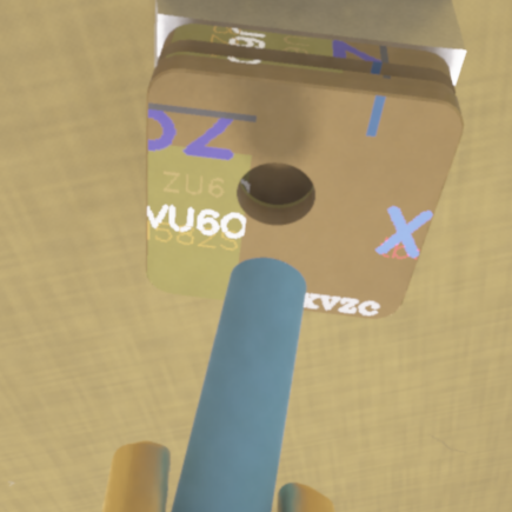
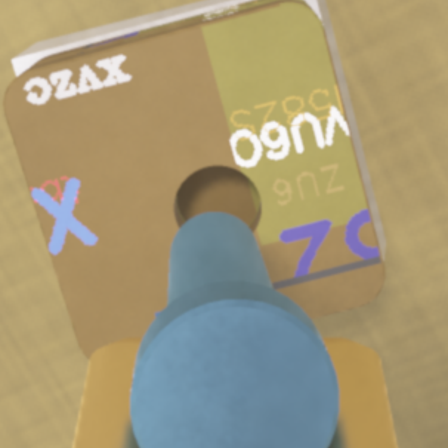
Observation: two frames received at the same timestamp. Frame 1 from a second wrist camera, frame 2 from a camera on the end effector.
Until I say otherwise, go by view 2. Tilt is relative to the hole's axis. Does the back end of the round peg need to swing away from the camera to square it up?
Yes
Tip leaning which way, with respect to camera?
Away from the camera.
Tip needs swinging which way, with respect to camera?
Toward the camera.
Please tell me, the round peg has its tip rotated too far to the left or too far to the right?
Too far to the left.
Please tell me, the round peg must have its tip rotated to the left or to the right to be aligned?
To the right.
